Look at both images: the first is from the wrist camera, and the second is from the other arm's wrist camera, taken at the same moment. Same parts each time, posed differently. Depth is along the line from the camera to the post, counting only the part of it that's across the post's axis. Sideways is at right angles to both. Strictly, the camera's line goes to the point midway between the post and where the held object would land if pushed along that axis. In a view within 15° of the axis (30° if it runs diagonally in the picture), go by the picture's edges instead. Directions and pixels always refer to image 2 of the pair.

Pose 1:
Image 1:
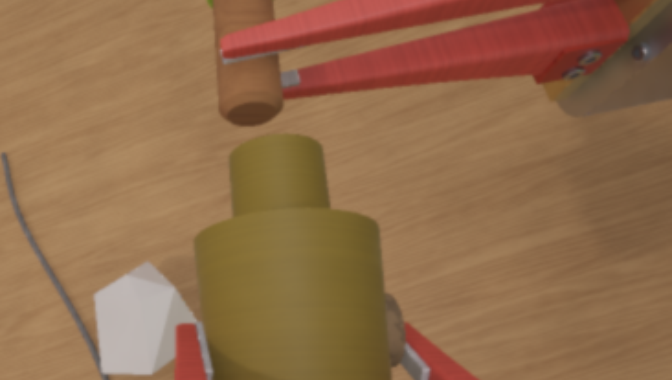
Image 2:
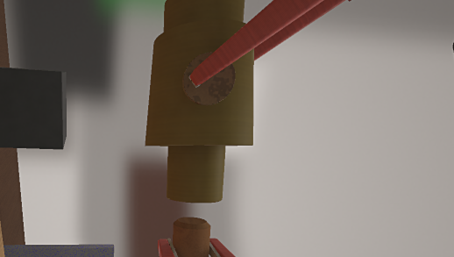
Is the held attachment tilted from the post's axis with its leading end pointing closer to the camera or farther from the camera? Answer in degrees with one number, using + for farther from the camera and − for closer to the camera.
0
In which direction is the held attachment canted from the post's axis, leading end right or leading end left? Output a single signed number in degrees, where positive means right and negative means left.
0
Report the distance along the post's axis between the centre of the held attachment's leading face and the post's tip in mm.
11.7 mm

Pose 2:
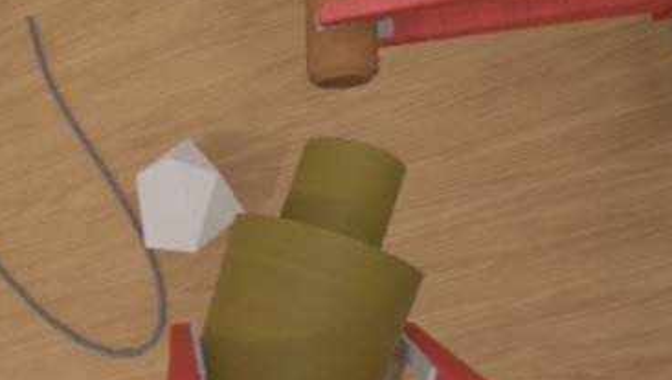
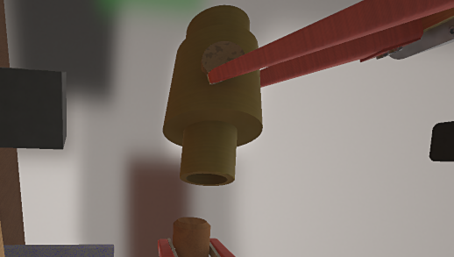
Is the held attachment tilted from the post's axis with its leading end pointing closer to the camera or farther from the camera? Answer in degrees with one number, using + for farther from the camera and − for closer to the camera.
-22
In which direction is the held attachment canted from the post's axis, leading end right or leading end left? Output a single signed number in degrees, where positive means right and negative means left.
-1
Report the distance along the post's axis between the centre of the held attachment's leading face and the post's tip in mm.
19.8 mm

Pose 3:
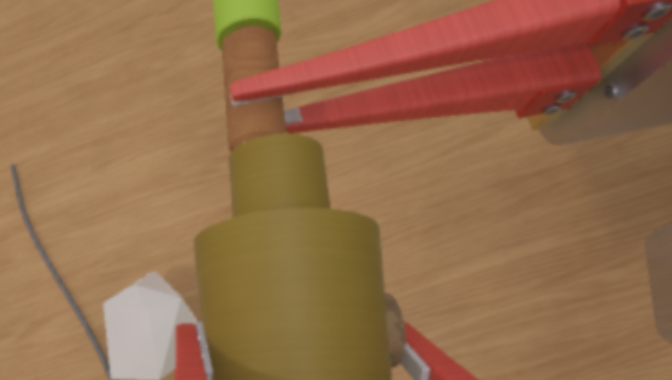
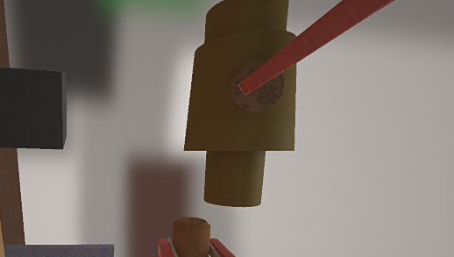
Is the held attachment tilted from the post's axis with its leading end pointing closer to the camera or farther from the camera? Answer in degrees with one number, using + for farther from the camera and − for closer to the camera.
0
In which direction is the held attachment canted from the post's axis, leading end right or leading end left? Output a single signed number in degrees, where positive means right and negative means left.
0
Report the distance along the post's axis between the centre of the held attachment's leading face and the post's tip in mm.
9.5 mm
